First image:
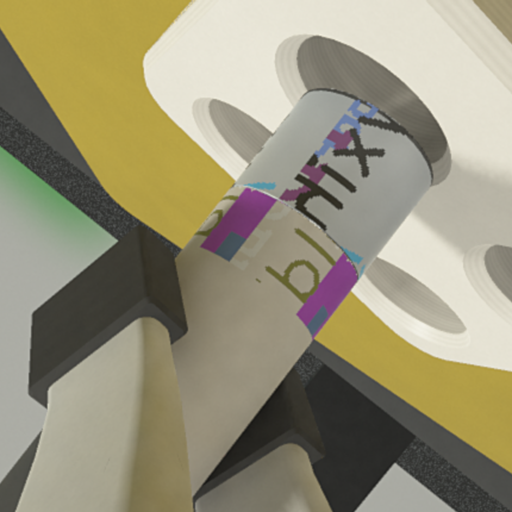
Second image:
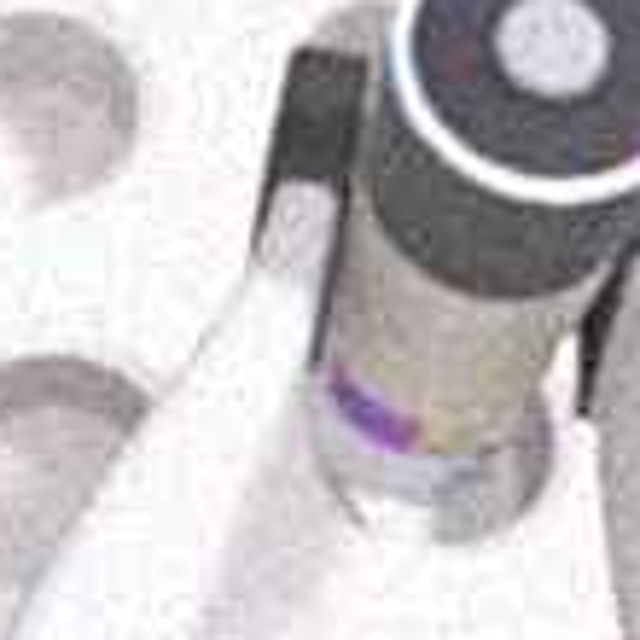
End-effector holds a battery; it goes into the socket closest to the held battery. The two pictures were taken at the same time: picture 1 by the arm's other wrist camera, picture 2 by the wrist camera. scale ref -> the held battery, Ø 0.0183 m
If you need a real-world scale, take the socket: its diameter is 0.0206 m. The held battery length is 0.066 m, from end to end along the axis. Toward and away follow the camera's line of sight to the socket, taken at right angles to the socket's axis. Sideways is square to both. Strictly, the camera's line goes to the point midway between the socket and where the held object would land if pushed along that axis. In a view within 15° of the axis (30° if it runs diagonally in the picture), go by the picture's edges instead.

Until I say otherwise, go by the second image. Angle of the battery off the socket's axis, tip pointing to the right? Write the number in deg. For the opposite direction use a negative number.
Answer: 1.6

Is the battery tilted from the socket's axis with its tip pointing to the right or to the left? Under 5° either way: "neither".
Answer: neither

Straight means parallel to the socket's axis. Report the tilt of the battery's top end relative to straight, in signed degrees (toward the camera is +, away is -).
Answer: +1.5°

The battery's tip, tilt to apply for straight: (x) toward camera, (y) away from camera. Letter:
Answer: x

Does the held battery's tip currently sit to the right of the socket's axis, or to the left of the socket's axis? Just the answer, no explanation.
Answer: left
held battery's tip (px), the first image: (366, 140)
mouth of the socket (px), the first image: (358, 115)
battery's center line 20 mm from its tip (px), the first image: (263, 273)
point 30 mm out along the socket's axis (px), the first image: (190, 314)
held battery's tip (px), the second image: (407, 405)
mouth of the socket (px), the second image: (446, 428)
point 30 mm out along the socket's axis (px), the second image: (519, 301)
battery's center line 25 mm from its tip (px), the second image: (448, 302)
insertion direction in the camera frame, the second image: [-0.24, 0.39, 0.89]
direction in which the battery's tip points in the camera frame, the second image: [-0.20, 0.39, 0.90]
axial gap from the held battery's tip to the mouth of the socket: 0.5 mm
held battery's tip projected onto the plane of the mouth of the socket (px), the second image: (407, 407)
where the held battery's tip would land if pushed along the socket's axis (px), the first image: (368, 137)

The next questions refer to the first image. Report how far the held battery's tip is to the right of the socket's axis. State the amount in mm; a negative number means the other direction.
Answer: 2.5
